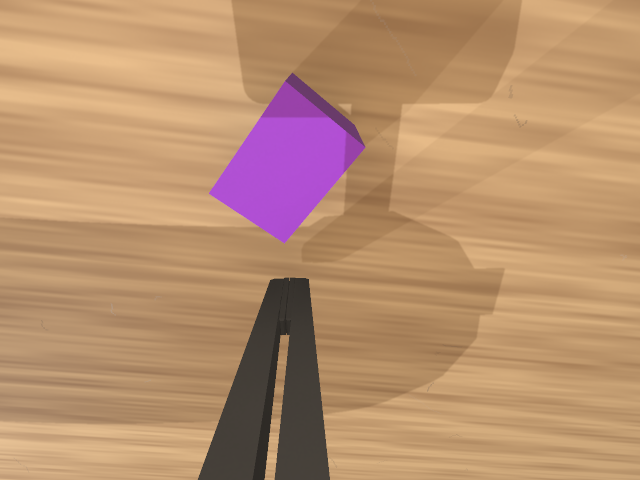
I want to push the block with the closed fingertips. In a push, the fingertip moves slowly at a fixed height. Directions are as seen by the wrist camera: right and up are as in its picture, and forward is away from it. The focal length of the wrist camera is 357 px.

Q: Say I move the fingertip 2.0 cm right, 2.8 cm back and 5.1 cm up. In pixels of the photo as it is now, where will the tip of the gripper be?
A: (349, 124)

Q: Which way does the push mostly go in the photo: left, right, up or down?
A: up

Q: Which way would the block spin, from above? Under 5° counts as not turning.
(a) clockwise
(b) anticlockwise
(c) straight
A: b
